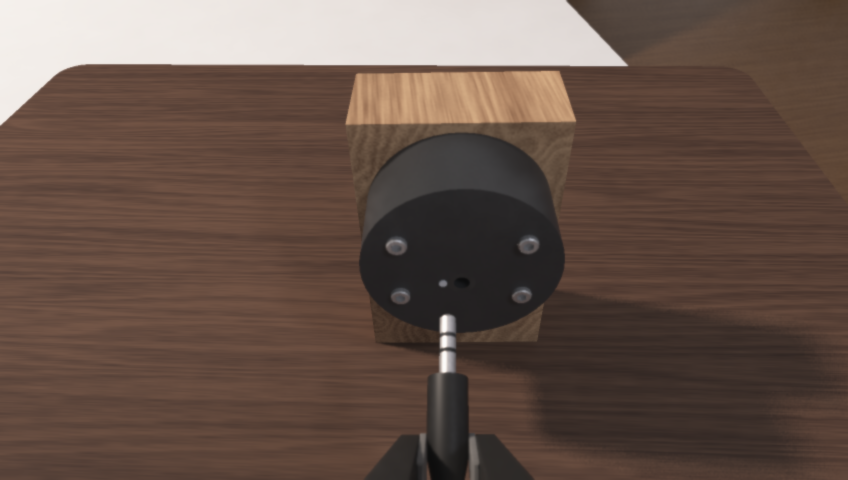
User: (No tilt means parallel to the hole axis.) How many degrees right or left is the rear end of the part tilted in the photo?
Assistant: 1.5° left.
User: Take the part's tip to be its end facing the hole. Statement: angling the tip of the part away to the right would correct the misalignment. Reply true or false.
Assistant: false
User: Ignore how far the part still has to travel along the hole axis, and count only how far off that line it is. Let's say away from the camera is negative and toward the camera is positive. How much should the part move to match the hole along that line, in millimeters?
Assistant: -10 mm
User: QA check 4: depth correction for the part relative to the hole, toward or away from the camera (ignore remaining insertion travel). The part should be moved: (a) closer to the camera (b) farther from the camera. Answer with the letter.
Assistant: b
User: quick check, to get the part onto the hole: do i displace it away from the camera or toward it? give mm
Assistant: away from the camera, 10 mm
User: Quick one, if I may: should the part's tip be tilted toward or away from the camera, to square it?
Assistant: Away
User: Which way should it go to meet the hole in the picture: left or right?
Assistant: Right
